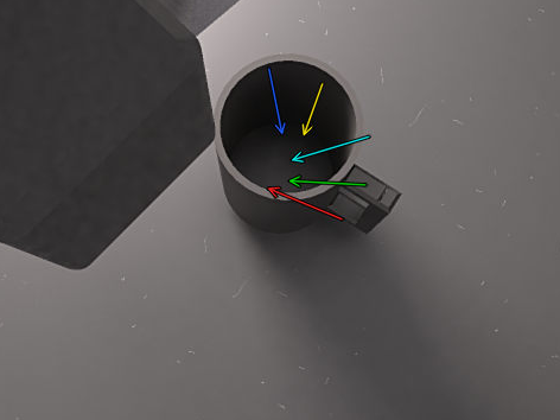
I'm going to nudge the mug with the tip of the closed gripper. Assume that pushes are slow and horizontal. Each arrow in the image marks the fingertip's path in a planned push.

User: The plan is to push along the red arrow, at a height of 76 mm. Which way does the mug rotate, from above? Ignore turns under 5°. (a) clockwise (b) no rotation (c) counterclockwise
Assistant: a
